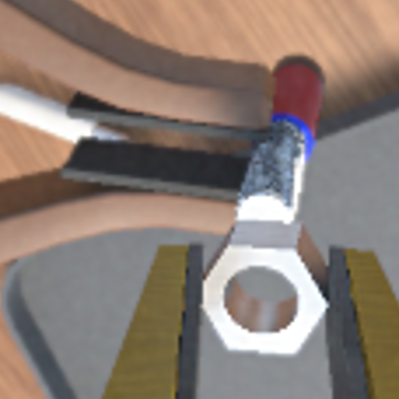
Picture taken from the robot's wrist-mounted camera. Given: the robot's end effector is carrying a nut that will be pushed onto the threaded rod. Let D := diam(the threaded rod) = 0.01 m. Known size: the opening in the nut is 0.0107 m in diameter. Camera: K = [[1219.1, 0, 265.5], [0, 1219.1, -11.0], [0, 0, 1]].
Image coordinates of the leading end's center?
(270, 269)
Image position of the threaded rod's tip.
(263, 219)
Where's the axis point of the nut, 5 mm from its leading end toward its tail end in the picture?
(264, 287)
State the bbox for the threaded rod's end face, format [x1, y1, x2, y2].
[235, 193, 291, 245]
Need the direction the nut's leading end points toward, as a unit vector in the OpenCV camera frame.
[0.15, -0.28, 0.95]
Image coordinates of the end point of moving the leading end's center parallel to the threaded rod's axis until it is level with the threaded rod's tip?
(288, 182)
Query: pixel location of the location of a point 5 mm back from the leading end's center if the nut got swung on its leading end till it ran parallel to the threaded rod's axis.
(266, 287)
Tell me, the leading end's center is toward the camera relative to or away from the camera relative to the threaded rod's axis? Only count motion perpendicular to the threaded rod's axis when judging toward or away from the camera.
toward
